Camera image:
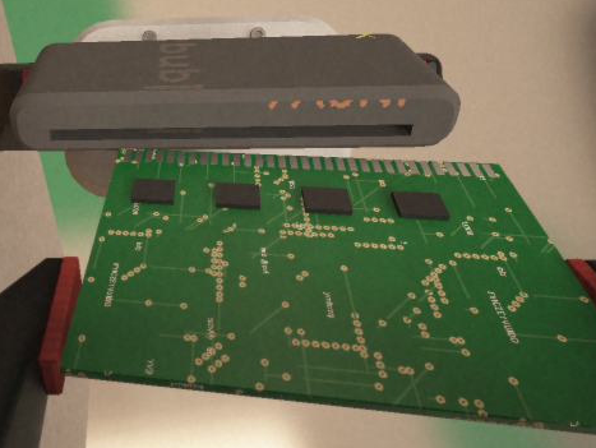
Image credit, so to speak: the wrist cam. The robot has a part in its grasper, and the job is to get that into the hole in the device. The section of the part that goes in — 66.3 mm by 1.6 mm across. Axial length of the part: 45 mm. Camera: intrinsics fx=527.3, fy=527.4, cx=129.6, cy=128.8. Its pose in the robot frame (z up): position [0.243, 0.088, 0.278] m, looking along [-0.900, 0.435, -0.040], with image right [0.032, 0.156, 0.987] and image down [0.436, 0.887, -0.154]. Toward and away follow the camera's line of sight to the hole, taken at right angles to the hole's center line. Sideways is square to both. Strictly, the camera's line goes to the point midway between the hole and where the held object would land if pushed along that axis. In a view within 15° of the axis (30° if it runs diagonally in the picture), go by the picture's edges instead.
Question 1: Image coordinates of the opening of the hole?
[226, 132]

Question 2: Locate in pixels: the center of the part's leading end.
[298, 158]

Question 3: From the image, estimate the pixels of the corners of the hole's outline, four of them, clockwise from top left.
[51, 129], [411, 124], [408, 136], [52, 140]

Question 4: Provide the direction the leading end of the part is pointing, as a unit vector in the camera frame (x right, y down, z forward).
[0.15, -0.56, 0.81]

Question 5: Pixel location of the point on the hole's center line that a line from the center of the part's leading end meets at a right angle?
[228, 143]

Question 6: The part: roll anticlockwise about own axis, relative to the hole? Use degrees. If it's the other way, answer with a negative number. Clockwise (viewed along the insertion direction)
0

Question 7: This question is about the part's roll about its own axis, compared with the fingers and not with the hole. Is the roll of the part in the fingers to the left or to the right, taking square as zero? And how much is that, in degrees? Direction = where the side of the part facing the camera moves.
0°

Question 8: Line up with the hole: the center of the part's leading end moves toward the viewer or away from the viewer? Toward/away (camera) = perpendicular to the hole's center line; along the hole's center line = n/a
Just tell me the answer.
Toward

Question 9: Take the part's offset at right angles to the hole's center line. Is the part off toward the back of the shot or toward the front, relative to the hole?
Toward the back

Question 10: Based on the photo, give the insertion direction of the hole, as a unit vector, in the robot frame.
[-0.99, -0.07, 0.10]

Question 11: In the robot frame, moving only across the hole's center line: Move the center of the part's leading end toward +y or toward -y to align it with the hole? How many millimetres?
4.7 mm -y

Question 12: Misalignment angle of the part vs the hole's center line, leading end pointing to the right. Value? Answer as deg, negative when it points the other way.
6

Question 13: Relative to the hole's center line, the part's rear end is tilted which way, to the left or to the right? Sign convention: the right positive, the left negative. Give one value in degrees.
-6

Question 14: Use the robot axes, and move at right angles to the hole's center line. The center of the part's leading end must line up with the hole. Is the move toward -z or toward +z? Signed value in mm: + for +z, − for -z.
-12.4

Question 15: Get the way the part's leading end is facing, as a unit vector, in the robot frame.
[-0.97, -0.12, 0.20]

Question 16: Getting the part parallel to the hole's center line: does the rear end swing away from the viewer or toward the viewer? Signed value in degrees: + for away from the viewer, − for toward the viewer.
-2
